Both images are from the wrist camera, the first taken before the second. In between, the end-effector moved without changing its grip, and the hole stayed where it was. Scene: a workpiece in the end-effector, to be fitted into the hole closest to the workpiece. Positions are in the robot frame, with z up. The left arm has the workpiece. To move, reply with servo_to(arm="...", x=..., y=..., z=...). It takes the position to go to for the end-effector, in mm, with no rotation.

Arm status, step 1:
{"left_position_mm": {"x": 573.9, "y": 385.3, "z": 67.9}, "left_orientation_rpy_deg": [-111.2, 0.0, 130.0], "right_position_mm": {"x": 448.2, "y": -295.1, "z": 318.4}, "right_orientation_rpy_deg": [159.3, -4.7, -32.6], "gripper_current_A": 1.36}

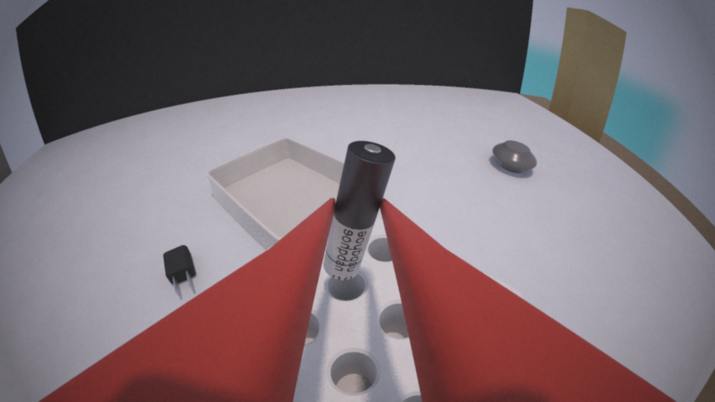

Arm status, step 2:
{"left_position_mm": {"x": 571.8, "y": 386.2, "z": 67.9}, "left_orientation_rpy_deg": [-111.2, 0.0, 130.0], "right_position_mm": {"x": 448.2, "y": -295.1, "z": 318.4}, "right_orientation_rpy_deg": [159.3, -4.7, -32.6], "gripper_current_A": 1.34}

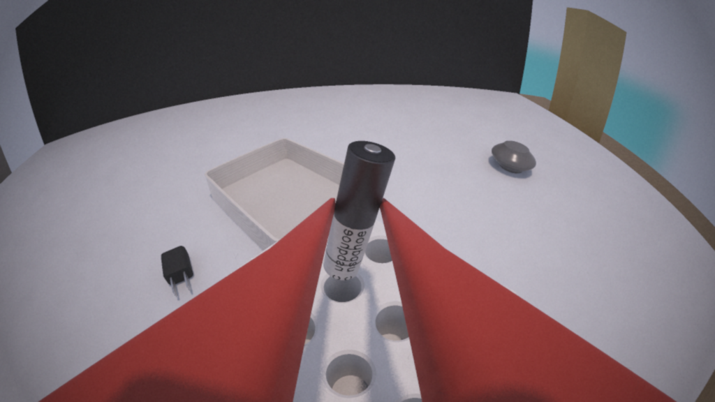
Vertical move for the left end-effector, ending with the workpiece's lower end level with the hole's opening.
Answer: servo_to(arm="left", x=571.8, y=386.2, z=50.0)
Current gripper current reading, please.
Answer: 1.34 A
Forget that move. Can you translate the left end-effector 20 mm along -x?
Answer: servo_to(arm="left", x=551.8, y=386.2, z=67.9)
